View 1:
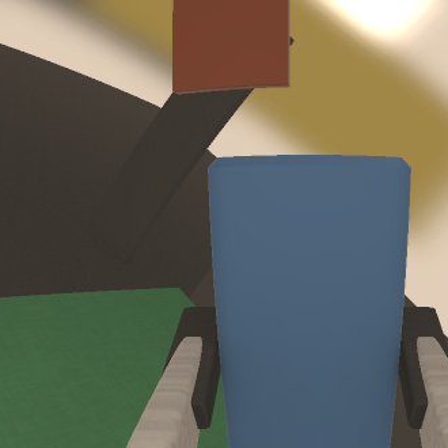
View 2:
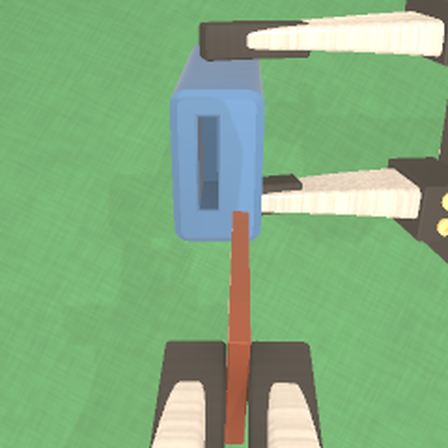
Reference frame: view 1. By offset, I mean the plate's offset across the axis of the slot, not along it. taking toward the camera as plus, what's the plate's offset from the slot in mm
+5.1 mm
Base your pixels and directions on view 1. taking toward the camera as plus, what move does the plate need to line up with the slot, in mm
-5.1 mm
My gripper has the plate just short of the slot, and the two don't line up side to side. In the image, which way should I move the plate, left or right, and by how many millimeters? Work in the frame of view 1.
Right, 14.3 mm
